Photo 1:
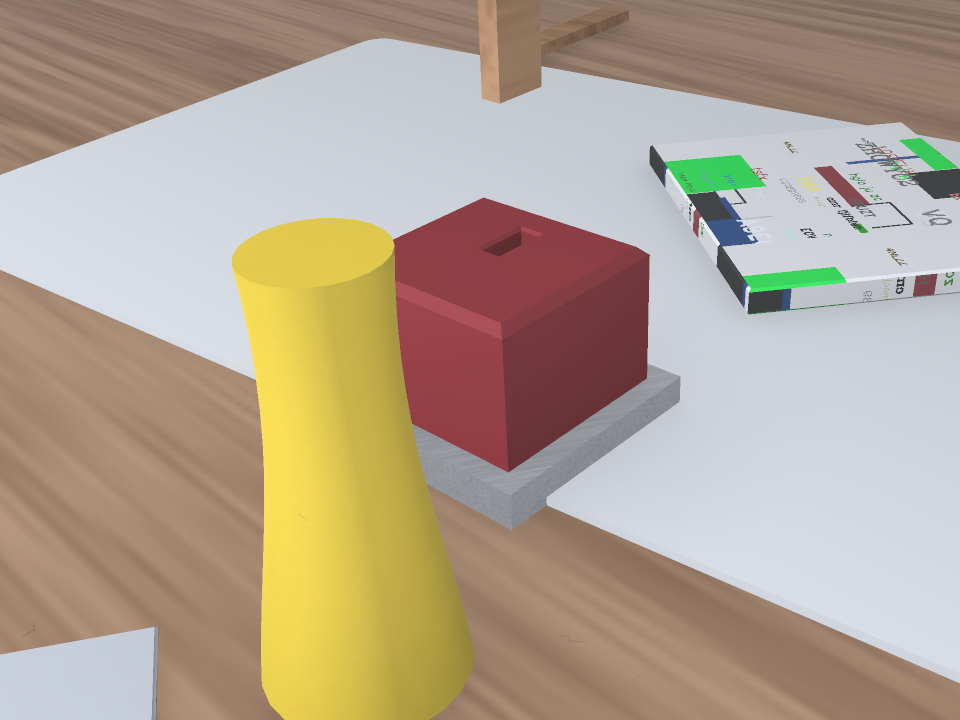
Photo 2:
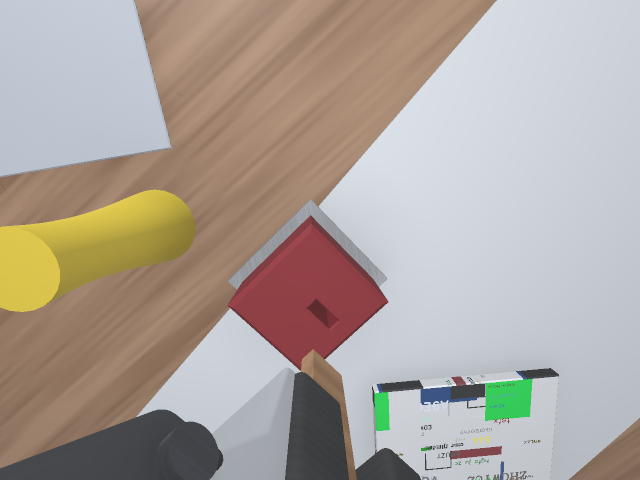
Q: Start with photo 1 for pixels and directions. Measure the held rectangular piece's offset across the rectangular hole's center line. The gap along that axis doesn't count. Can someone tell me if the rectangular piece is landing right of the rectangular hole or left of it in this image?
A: It's landing right of it.
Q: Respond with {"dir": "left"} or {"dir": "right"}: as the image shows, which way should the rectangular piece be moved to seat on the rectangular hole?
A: {"dir": "left"}
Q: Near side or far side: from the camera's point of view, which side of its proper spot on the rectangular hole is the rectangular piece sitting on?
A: Near side
